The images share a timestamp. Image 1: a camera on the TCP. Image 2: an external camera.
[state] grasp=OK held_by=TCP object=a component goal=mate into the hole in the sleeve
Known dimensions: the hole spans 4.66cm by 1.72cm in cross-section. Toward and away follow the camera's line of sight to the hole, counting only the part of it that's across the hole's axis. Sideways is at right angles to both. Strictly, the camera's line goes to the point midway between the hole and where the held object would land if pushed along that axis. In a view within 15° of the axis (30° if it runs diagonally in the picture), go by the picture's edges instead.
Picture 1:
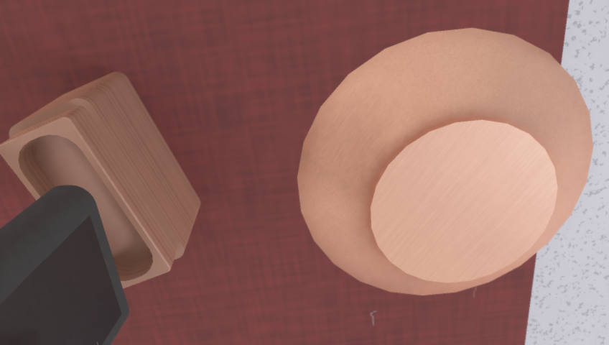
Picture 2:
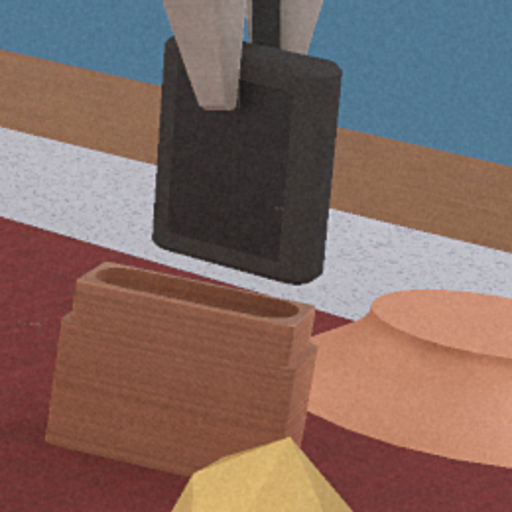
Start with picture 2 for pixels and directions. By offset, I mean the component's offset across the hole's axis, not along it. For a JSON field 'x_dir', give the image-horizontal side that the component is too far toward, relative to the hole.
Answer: right
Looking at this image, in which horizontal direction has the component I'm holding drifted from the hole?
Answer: To the right.
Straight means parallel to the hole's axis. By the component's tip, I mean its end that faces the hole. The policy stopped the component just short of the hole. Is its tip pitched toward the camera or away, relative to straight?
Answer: Its tip is pitched away from the camera.
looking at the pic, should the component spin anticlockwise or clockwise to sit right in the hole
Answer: anticlockwise
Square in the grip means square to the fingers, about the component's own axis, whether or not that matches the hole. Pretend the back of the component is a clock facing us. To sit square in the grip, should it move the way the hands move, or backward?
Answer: It should move the way the hands move, 4°.
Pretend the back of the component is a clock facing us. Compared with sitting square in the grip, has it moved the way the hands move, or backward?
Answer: It has moved backward, 4°.
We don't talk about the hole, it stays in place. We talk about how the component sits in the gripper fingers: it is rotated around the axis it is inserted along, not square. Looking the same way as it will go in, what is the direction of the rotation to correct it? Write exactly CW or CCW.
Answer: CW
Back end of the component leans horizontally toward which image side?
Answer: Left
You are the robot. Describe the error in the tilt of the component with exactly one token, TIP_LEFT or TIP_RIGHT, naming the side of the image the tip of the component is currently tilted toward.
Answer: TIP_RIGHT
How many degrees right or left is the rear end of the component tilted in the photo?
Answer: 4° left.
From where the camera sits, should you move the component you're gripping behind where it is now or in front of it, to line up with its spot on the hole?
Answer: Behind
